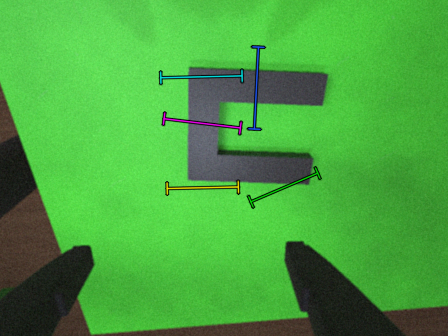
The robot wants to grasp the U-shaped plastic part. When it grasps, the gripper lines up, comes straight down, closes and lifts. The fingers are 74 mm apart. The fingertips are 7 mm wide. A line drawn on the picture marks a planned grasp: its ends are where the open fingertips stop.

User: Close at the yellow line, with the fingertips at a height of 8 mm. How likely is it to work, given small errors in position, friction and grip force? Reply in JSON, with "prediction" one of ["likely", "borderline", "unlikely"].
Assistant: {"prediction": "unlikely"}
